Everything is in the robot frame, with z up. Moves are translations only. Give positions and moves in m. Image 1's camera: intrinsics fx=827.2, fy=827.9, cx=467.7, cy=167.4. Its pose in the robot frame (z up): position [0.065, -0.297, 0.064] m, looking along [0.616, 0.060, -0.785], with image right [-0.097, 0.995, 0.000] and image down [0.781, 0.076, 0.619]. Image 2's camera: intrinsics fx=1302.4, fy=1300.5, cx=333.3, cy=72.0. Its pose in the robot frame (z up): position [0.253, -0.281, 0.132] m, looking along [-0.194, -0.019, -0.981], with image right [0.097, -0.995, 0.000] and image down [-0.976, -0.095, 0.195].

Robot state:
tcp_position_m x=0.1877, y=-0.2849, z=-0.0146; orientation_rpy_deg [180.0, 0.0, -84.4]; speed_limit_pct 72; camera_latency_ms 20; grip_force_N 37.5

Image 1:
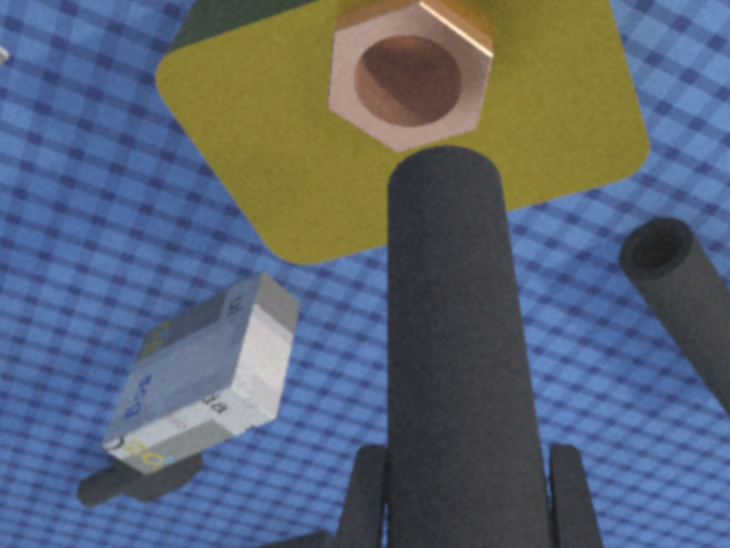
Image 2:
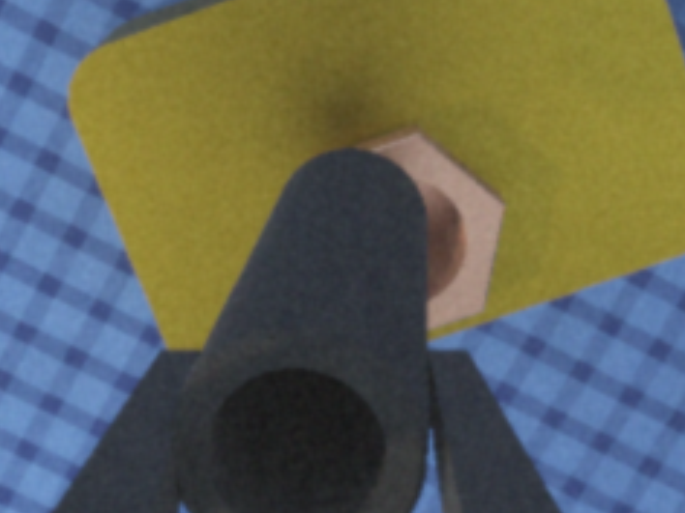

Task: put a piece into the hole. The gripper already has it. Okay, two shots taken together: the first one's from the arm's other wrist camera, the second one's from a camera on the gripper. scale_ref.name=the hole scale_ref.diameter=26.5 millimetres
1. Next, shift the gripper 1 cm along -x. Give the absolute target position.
x=0.1777, y=-0.2849, z=-0.0146
